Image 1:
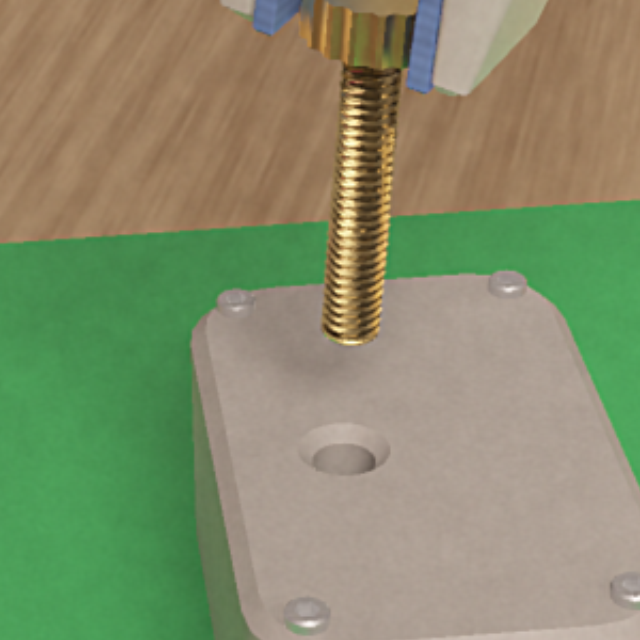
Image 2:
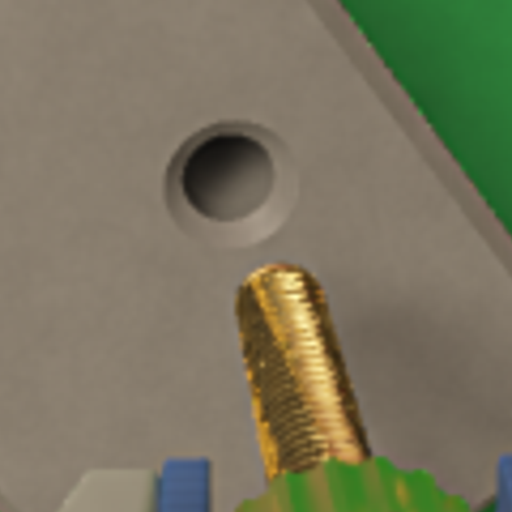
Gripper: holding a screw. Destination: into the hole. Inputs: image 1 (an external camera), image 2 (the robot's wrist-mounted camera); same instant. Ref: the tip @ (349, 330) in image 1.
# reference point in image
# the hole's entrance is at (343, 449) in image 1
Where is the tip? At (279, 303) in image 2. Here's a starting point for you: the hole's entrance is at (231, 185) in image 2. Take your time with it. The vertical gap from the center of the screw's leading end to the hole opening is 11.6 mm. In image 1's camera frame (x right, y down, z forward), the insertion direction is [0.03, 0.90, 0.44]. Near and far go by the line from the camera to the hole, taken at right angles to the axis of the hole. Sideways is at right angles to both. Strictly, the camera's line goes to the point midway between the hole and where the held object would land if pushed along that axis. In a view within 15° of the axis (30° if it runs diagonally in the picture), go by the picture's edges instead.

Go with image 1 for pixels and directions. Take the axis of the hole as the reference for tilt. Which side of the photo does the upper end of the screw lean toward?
The right.
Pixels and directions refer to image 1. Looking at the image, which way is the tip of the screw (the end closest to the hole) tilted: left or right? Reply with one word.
left
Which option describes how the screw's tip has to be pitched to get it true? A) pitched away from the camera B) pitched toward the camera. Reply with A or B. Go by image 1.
B
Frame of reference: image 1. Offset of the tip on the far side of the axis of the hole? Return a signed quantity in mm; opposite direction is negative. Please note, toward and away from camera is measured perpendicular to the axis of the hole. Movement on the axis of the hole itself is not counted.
3.7
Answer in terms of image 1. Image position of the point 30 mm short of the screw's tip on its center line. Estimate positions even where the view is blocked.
(372, 65)
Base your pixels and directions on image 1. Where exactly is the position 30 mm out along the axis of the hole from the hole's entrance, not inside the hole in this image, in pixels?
(344, 185)
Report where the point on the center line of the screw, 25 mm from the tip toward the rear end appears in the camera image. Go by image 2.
(327, 499)
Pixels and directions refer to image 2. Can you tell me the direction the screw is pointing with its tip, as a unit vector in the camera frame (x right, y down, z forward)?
[-0.11, -0.44, 0.89]
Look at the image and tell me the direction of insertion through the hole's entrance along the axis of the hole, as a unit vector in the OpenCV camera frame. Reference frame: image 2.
[-0.19, -0.44, 0.88]
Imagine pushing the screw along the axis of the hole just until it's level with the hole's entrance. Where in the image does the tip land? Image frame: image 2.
(249, 233)
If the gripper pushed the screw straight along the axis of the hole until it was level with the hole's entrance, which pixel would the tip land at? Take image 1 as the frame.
(349, 428)
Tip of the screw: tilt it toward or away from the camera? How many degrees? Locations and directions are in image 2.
Toward, 2°
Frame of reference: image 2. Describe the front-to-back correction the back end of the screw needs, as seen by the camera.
Leaning away from the camera
